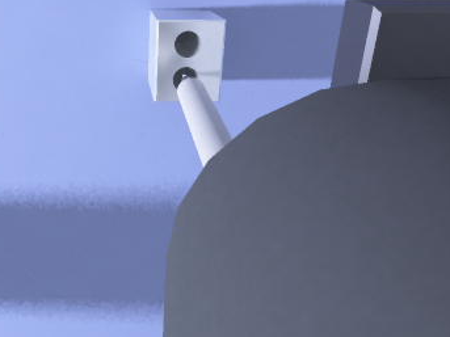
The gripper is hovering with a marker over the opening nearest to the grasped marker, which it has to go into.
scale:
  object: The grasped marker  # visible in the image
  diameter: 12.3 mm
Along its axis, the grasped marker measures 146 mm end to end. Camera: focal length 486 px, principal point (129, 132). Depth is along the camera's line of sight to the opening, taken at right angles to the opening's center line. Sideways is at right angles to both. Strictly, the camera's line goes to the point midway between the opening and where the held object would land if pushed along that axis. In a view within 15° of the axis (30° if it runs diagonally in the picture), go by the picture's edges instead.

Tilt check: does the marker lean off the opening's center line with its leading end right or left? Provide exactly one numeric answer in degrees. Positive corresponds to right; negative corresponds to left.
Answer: +2
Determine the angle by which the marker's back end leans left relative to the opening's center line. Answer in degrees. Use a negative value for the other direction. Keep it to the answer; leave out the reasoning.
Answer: +2
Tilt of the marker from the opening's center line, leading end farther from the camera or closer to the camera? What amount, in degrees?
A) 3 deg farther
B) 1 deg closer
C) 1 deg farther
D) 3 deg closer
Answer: D
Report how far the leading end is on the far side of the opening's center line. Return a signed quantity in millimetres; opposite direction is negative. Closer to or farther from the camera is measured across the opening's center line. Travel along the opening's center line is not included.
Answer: -3.3
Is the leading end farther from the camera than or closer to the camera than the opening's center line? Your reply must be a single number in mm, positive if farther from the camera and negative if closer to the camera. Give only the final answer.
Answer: -3.3
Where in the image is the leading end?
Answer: (184, 75)
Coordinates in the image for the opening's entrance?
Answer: (185, 79)
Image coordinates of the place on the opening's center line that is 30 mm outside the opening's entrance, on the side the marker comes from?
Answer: (195, 96)
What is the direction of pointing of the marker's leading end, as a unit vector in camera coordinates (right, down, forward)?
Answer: [-0.03, -0.40, 0.92]
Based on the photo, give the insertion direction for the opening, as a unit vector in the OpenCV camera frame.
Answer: [-0.03, -0.34, 0.94]
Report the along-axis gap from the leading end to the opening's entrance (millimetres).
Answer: 3.6
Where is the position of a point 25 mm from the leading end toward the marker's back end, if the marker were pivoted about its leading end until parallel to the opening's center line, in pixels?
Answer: (191, 88)
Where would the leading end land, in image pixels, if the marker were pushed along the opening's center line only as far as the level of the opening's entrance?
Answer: (183, 73)
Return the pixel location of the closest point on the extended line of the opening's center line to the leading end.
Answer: (186, 81)
